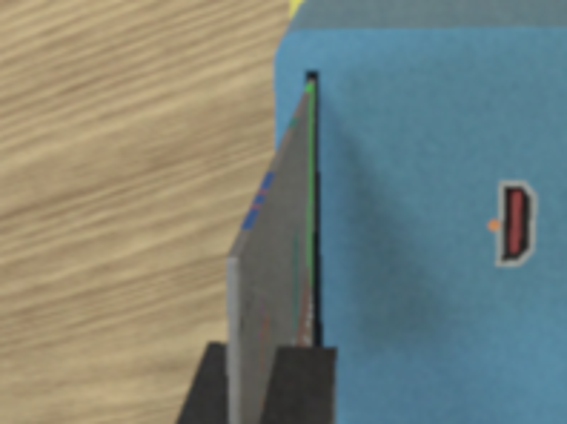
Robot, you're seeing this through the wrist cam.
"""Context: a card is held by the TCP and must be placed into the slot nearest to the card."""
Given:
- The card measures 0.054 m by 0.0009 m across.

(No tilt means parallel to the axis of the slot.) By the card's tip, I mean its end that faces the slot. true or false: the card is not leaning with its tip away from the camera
false
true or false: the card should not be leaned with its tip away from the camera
true
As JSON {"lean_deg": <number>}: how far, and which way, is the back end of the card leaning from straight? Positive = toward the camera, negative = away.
{"lean_deg": 4}
